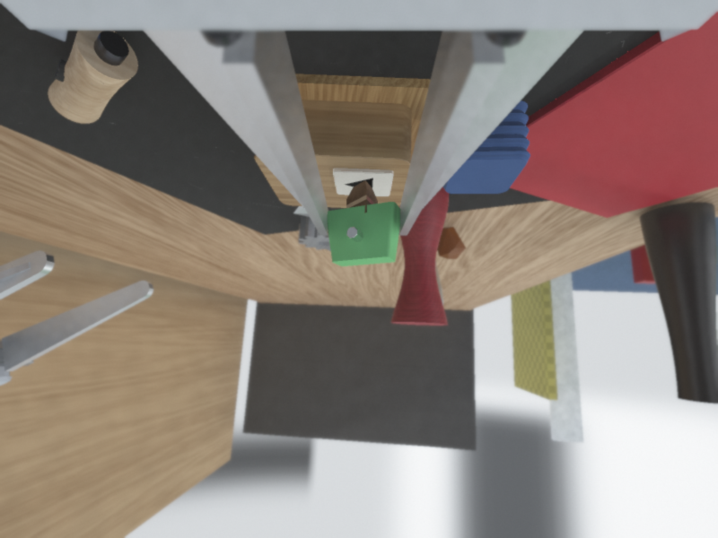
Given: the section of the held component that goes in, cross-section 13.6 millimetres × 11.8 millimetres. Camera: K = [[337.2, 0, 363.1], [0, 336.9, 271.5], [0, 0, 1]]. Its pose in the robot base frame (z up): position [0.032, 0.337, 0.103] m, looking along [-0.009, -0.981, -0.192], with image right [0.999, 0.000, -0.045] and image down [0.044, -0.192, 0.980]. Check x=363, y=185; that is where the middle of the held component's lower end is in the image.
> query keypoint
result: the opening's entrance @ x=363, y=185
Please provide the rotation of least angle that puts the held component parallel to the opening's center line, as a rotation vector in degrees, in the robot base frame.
[0, -3, 0]

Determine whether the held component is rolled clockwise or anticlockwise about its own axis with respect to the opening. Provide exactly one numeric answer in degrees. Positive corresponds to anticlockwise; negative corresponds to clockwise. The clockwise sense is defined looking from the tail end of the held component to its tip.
+22

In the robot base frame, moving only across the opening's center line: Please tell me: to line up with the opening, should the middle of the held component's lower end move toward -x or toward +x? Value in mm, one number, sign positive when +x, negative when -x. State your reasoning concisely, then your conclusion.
Move to the right ≈ -0.2 mm, along [1.00, -0.02, 0.00]
Move further from the camera ≈ 18.2 mm, along [-0.02, -1.00, 0.00]
x: -0.2 × 1.0 + 18.2 × -0.02 = -0.6 mm
=> -0.6

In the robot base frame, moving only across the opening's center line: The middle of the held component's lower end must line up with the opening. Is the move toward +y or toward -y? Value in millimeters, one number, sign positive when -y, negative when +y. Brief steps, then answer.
Move to the right ≈ -0.2 mm, along [1.00, -0.02, 0.00]
Move further from the camera ≈ 18.2 mm, along [-0.02, -1.00, 0.00]
y: -0.2 × -0.02 + 18.2 × -1.0 = -18.2 mm
=> +18.2

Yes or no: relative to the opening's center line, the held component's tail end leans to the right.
Yes

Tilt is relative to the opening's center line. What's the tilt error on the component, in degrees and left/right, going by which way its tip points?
3° left

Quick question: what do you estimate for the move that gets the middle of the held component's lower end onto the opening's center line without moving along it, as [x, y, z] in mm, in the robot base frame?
[-0.6, -18.2, 0.0]

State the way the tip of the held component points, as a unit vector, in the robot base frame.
[-0.05, 0.00, -1.00]

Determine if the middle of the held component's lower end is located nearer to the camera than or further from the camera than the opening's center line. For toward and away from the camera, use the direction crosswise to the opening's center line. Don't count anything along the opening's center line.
Nearer

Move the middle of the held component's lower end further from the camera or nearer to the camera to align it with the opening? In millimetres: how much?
Further, 18.2 mm
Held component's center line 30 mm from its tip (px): x=363, y=255
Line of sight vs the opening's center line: 65°
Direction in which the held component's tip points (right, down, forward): [0.00, -0.98, 0.19]
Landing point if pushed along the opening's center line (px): x=364, y=166
